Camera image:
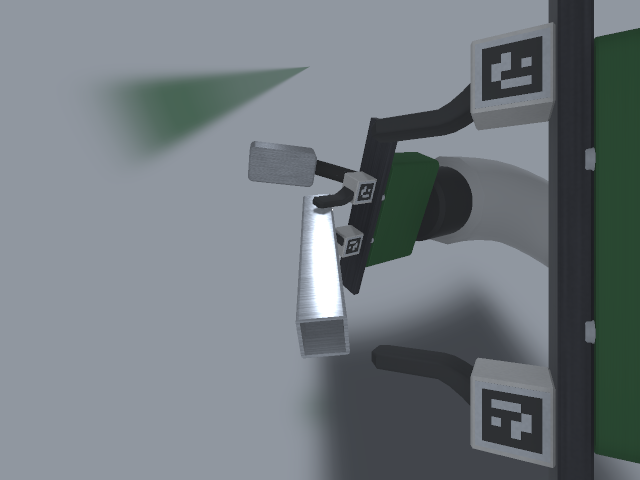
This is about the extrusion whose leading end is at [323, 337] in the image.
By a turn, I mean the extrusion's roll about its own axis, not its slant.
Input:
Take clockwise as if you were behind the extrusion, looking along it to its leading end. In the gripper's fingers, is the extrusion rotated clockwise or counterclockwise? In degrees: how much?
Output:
Clockwise, 14.6 deg
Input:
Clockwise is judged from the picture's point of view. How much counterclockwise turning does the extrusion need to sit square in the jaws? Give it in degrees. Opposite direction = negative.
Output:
-14.6
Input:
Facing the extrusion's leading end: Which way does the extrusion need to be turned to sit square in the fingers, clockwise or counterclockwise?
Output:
Clockwise
